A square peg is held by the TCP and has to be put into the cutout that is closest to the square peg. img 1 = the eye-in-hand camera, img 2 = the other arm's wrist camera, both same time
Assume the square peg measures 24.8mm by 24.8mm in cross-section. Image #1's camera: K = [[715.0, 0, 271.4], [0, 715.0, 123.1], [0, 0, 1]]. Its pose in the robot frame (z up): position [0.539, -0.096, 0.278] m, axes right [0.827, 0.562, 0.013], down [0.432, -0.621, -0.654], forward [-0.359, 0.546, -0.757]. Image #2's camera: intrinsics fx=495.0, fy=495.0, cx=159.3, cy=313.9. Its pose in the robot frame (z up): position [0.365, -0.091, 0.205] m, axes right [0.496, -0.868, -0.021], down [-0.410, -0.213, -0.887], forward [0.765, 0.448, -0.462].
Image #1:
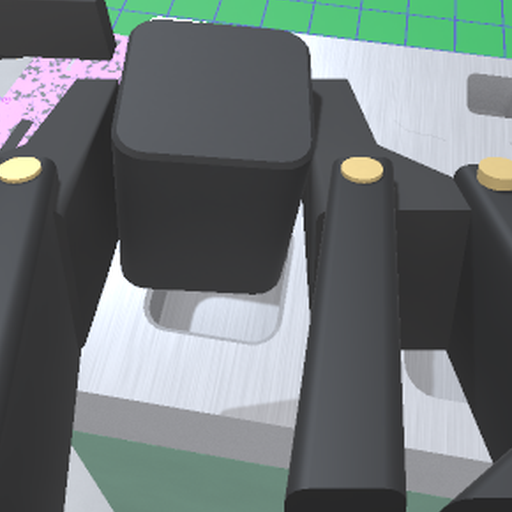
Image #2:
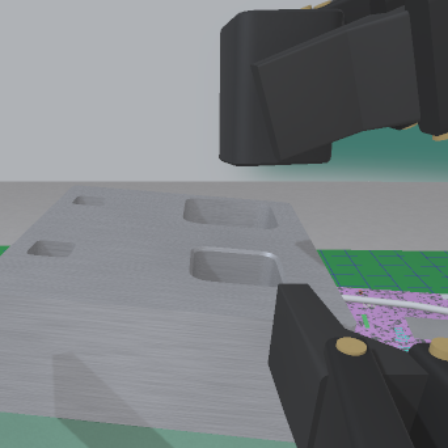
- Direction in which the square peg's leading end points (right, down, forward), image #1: [-0.12, 0.65, 0.75]
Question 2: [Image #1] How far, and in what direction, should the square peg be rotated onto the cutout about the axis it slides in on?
9 degrees clockwise
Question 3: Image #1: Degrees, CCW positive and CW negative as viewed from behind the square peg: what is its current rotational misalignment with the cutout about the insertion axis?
9°
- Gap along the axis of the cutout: 29.8 mm
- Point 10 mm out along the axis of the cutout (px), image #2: [241, 232]
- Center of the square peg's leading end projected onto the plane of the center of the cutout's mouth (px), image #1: [216, 296]
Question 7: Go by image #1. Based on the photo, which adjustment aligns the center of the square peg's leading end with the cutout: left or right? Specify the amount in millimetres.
Right, 1.7 mm
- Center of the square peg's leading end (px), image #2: [271, 161]
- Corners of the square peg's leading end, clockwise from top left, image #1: [139, 161], [275, 171], [277, 294], [121, 285]
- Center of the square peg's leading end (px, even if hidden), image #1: [204, 224]
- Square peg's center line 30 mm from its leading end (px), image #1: [216, 99]
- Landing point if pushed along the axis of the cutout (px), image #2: [254, 266]
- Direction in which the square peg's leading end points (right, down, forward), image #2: [0.03, 0.93, 0.36]
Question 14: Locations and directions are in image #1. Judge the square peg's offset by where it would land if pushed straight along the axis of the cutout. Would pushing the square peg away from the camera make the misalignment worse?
No
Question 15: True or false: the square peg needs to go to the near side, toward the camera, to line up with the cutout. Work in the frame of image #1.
False
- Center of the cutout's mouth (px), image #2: [236, 264]
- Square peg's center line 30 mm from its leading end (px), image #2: [277, 32]
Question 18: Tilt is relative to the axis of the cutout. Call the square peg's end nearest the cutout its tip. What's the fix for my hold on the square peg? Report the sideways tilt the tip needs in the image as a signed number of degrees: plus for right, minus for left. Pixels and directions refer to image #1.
8°
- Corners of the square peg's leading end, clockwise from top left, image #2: [218, 160], [299, 157], [332, 163], [237, 166]
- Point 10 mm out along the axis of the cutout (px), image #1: [217, 249]
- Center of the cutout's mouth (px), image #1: [221, 272]
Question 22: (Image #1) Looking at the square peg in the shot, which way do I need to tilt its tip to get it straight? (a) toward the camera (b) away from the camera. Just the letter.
b
